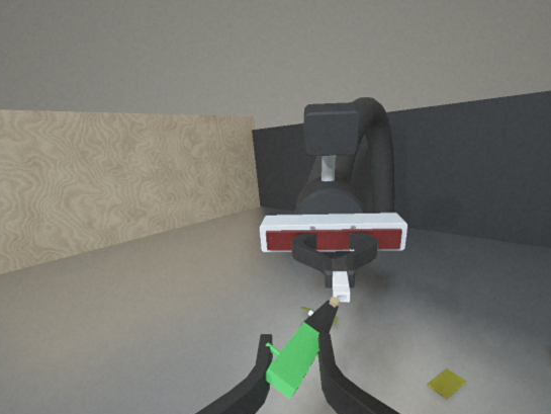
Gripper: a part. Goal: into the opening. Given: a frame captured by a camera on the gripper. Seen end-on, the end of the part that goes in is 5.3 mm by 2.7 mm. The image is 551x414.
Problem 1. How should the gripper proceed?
Swing the part's tail end 18 degrees right and 10 degrees away from the camera, pivoting on its tip. Turn it 27 degrees counterclockwise, as seen from its tail end. Move the part 3.4 mm right. Then guide it straight in.
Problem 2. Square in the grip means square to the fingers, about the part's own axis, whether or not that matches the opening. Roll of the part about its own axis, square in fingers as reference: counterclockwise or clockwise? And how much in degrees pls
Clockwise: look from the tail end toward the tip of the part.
Hard to tell from this view: probably between 41 degrees clockwise and 11 degrees clockwise. I'd look again from closer, or from another side.
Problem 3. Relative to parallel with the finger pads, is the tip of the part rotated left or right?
right
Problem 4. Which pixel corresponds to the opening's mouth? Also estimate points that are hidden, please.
[341, 297]
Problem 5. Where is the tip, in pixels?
[335, 299]
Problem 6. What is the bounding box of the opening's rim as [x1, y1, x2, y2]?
[336, 294, 347, 300]
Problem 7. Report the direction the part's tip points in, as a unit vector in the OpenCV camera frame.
[0.40, -0.23, 0.89]
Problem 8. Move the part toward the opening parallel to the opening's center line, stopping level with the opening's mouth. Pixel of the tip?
[335, 297]
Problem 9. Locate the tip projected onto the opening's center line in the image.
[342, 300]
